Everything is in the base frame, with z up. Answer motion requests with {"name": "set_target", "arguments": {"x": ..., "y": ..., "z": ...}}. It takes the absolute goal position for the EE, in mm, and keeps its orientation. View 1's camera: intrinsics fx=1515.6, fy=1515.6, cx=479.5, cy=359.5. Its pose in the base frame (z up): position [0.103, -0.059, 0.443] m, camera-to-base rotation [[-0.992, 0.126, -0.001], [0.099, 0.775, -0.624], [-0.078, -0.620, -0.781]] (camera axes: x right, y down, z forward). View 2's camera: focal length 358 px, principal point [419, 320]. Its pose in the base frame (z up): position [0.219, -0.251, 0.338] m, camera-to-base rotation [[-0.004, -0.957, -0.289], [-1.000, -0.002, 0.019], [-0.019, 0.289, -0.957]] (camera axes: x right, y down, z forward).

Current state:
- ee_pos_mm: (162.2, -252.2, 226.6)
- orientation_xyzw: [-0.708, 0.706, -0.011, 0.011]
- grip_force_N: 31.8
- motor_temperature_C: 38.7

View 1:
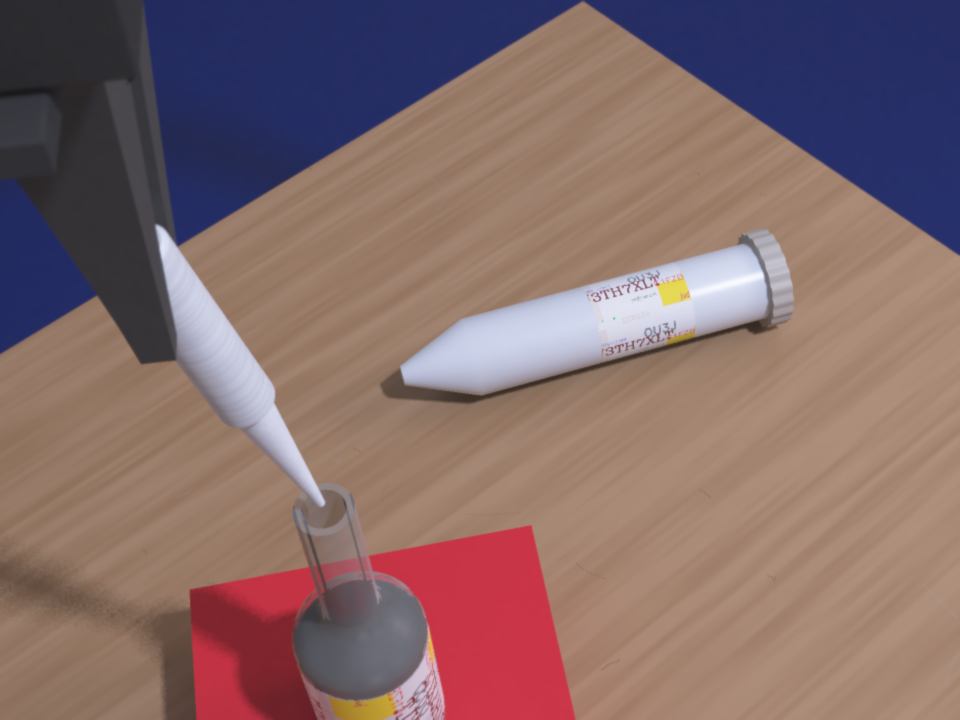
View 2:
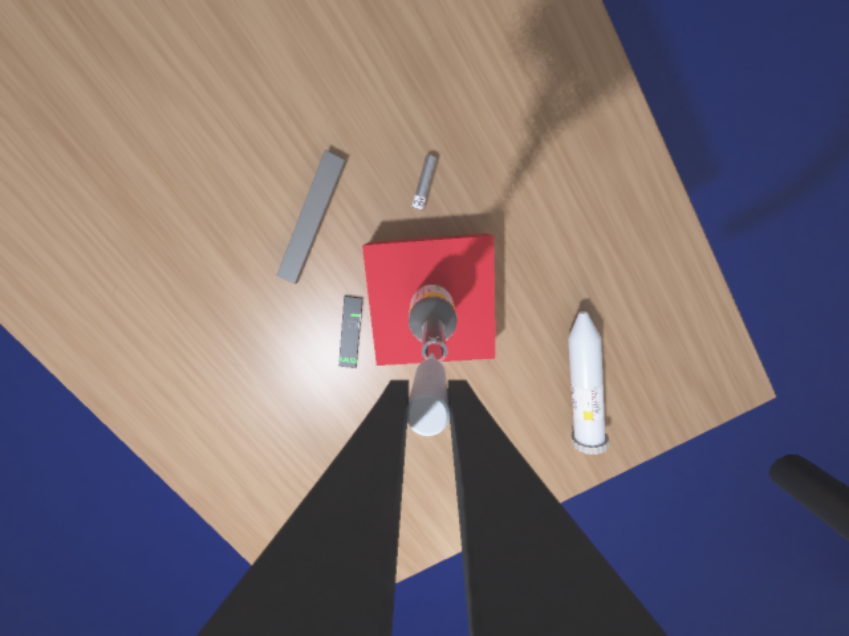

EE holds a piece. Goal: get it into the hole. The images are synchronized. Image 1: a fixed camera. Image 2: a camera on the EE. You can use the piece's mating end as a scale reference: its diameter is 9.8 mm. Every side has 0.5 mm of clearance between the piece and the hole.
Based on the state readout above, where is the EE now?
(162.2, -252.2, 226.6)

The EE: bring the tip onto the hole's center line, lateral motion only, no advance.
{"name": "set_target", "arguments": {"x": 162.3, "y": -253.7, "z": 226.6}}

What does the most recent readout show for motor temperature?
38.7 C

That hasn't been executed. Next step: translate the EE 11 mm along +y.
{"name": "set_target", "arguments": {"x": 162.2, "y": -241.2, "z": 226.6}}
